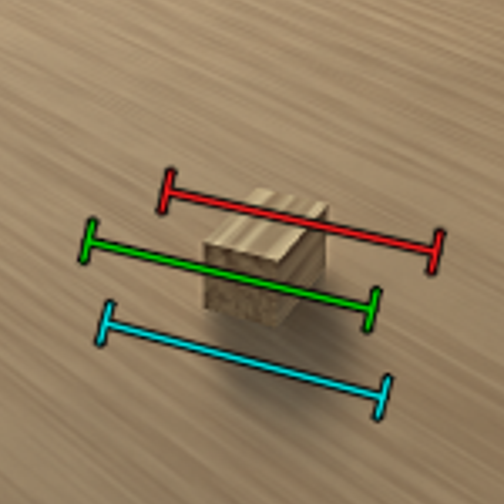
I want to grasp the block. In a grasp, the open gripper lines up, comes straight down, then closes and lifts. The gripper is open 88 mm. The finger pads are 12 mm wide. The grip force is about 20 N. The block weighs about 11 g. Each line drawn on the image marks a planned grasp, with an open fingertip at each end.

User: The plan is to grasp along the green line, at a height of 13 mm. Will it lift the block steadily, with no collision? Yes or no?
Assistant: Yes
